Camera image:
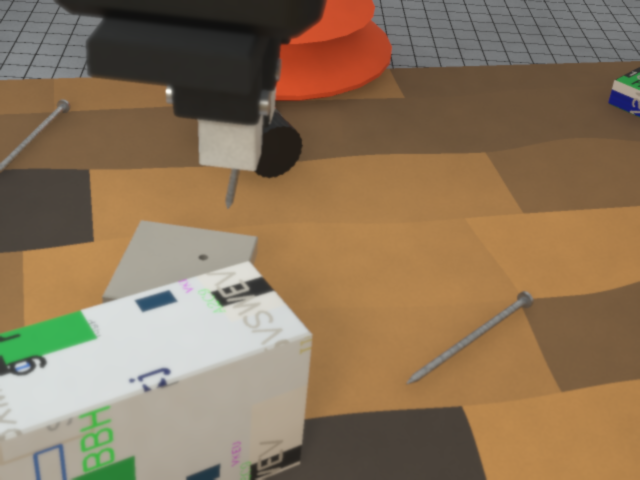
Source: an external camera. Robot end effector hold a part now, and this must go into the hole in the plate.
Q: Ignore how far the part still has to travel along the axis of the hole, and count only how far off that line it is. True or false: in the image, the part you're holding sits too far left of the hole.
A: False
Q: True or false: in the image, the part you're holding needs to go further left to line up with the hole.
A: True
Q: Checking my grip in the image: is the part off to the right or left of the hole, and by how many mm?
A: Right, 6.0 mm
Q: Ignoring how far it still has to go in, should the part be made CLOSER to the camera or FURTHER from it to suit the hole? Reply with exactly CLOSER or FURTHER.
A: CLOSER
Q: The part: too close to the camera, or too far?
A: Too far
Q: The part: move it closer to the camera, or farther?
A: Closer
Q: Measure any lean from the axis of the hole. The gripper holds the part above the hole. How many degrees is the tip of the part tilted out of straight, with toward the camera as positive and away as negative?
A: -21°
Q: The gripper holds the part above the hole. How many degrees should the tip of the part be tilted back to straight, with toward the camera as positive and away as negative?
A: +21°
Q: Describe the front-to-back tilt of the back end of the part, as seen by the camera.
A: Leaning toward the camera
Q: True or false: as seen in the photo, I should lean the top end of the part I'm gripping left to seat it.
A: True
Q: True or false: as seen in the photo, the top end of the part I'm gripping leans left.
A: False
